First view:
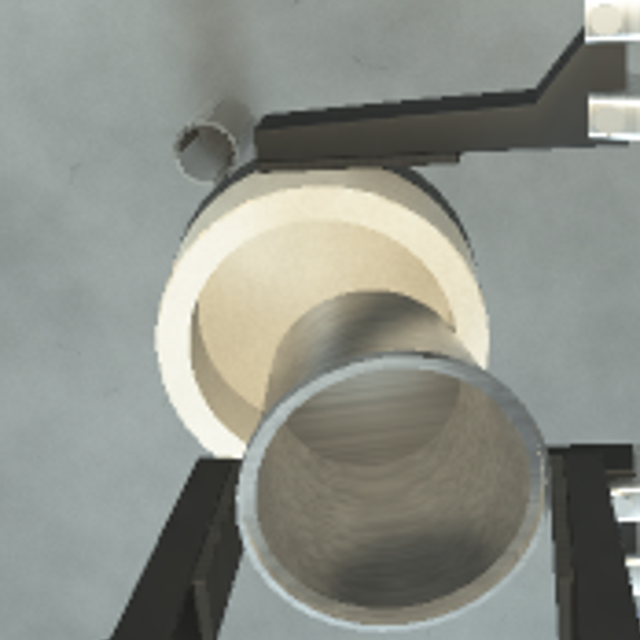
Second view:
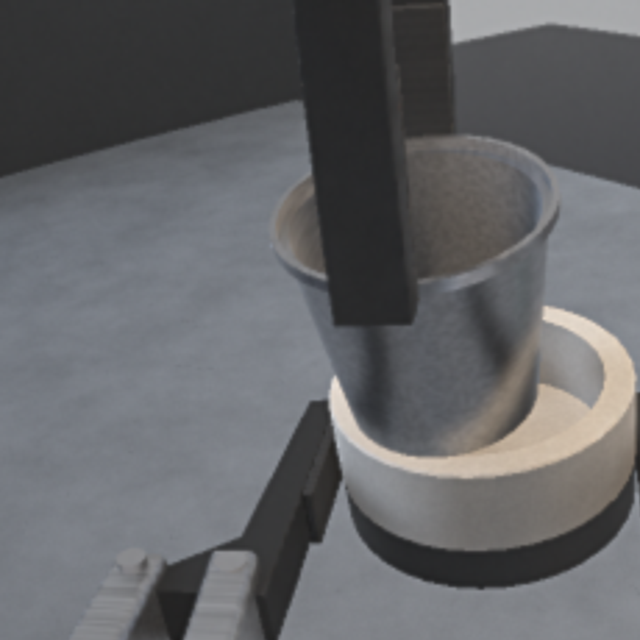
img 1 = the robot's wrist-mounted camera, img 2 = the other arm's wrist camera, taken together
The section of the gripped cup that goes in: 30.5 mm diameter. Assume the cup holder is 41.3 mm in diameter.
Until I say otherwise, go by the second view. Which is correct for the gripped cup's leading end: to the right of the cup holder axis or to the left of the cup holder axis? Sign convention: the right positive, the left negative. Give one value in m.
-0.0062
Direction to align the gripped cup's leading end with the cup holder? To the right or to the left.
right
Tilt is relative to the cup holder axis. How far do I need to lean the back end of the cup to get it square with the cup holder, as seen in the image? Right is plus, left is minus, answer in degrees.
2°
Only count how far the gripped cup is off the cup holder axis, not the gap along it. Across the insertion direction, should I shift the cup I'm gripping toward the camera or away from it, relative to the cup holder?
I should shift it away from the camera.
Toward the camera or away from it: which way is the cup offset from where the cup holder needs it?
Toward
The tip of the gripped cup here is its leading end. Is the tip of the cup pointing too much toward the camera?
No
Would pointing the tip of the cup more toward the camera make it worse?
No
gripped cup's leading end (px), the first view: (368, 381)
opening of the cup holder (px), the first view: (322, 347)
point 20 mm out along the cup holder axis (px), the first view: (319, 405)
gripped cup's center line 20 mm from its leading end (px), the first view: (382, 444)
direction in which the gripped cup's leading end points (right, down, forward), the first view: [-0.16, -0.37, 0.91]
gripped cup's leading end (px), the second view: (444, 392)
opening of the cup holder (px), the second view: (481, 378)
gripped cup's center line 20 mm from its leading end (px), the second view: (427, 291)
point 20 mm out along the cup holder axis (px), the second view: (471, 273)
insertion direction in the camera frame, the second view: [0.06, 0.89, 0.45]
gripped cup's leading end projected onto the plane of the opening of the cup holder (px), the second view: (445, 402)
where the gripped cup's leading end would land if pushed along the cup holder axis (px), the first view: (368, 376)
